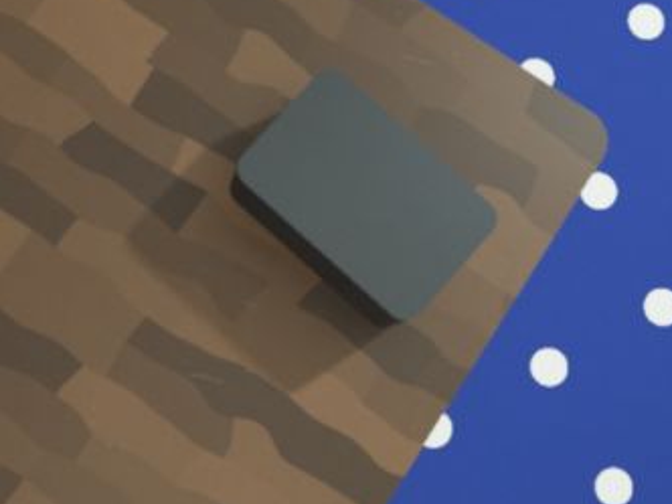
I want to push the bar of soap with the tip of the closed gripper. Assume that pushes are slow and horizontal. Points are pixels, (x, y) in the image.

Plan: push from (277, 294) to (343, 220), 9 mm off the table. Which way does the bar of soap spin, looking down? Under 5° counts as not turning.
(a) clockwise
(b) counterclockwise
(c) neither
c
